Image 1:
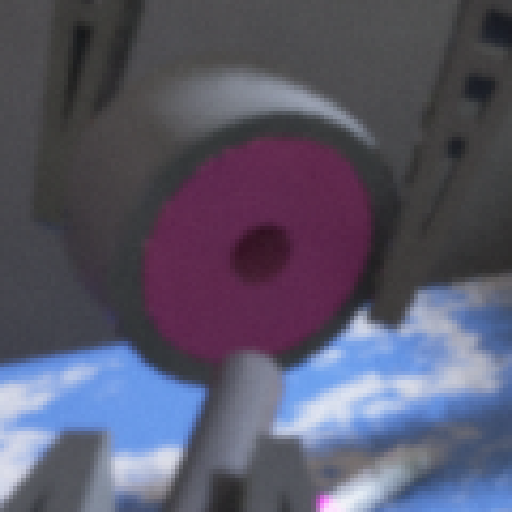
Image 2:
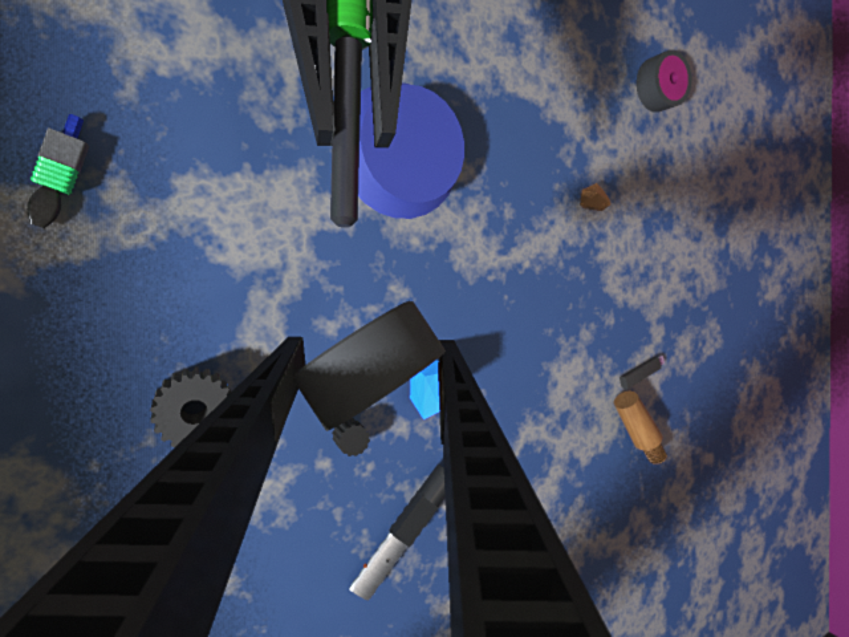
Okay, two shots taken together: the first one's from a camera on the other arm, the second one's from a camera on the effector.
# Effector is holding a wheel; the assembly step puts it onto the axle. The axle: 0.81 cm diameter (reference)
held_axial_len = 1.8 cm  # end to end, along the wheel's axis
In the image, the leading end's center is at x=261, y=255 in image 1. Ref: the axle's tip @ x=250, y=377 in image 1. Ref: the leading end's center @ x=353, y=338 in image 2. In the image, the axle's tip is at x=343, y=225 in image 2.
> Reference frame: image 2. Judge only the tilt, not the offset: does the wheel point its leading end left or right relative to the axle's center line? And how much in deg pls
Left, 34 degrees
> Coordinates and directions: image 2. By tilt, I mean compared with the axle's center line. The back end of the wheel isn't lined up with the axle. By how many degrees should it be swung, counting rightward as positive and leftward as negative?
-34°
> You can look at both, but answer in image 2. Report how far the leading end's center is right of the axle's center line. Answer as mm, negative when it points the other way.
3.6
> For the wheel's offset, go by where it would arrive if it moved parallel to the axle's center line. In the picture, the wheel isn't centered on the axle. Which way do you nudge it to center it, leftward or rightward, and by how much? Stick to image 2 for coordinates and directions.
Leftward, 3.6 mm
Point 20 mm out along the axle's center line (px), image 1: x=274, y=304
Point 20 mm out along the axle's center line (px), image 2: x=342, y=293
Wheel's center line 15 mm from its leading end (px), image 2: x=381, y=381
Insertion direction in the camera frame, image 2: [0.02, -1.00, 0.04]
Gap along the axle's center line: 33.1 mm
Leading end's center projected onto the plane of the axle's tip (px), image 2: x=356, y=226
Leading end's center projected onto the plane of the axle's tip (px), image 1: x=219, y=367
